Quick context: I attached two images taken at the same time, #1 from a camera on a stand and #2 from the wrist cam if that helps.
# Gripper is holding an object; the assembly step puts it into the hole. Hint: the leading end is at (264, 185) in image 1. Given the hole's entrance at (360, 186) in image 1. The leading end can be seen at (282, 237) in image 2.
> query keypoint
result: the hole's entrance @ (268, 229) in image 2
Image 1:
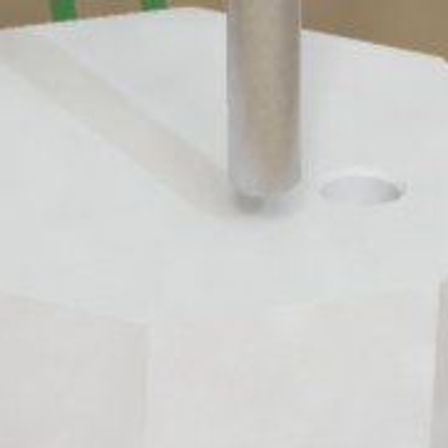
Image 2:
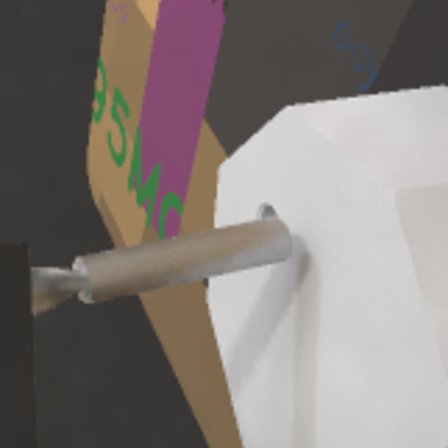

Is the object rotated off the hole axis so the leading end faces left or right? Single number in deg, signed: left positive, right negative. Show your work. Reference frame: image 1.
Leading end at (264, 185)
10 mm back along its center line: (263, 87)
If it were straight, that would be at (267, 89)
The difference has a component of 4.1 px left
At about 10.63 px/mm, that's 4.1 / 10.63 = 0.4 mm
Its back end leans asin(0.4 / 10) = 2° that way, so its leading end points right
=> -2
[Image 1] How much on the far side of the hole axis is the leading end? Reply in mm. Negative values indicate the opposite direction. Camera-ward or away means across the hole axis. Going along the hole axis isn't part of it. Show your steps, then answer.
Image 1: leading end at (264, 185), hole at (360, 186)
Image 2: leading end at (282, 237), hole at (268, 229)
Let g be the gap along the axis, d the offset away from image 1's camera, and s the offset to the right in image 1
s ≈ -9.2 mm
In image 1 it looks -0.3 mm out along the axis: 0.91 g + 0.42 d = -0.3
In image 2 it looks 1.6 mm across the axis (down is positive): 0.57 d - 0.82 s = 1.6
Solving: g = 4.5 mm, d = -10.4 mm
=> -10.4
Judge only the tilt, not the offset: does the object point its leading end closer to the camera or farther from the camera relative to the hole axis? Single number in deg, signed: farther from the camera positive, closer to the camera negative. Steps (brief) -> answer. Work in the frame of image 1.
If it were straight, the object would be seen about 65° from end-on
It's seen about 67° from end-on
Its back end leans 67 - 65 = 2° farther from the camera, so its leading end points closer to the camera
=> -2
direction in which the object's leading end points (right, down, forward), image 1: [0.03, 0.88, 0.47]
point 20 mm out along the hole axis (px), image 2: (153, 247)
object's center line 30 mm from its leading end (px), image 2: (95, 277)
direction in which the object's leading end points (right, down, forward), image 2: [0.96, -0.19, 0.19]
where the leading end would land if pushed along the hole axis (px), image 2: (310, 233)
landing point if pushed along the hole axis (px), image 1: (263, 229)
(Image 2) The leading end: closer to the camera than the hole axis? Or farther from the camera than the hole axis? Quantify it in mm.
closer, 13.8 mm
